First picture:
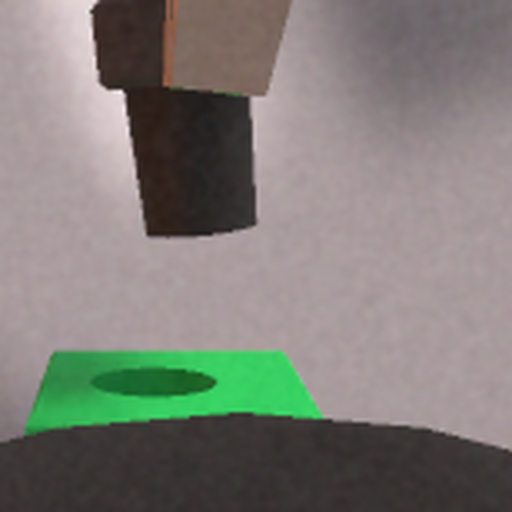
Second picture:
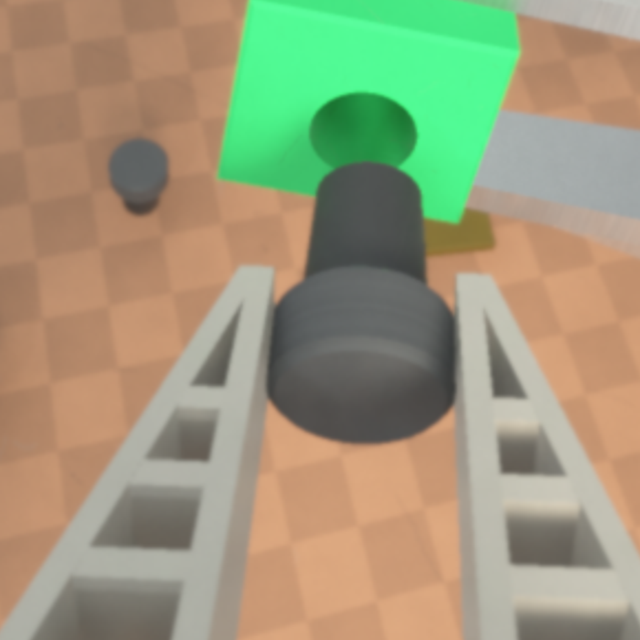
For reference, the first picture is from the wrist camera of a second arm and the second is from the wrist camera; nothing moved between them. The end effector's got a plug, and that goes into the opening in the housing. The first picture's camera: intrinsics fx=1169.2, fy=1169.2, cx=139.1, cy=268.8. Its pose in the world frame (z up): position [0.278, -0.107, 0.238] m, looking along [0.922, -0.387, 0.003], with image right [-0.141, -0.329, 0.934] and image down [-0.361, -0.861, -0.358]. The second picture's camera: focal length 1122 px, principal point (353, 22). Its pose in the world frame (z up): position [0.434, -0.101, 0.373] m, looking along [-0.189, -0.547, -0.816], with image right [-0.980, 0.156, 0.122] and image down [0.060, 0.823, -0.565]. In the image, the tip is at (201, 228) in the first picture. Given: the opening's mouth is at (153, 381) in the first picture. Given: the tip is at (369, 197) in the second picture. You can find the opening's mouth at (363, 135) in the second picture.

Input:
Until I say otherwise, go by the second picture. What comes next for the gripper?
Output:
Swing the plug's back end 7° toward the camera, pivoting on its tip. Move the plug 1.2 mm left and 5.5 mm away from the camera. Then push it straight in.
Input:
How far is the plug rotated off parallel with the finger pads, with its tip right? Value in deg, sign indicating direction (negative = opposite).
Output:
0
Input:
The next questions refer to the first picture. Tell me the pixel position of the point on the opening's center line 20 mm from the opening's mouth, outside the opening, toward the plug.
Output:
(154, 217)
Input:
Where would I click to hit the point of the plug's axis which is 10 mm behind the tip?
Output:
(192, 145)
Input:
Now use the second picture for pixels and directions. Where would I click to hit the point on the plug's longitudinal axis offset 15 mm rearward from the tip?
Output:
(364, 298)
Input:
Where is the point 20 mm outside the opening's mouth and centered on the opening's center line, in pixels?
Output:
(357, 236)
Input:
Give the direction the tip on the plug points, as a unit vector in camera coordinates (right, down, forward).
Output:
[0.04, -0.65, 0.76]
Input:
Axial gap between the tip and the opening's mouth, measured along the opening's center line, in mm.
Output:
18.7 mm
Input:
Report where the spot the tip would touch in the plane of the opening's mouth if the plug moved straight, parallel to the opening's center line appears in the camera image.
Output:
(373, 104)
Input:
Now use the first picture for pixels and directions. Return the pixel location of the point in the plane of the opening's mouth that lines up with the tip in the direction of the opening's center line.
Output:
(200, 382)
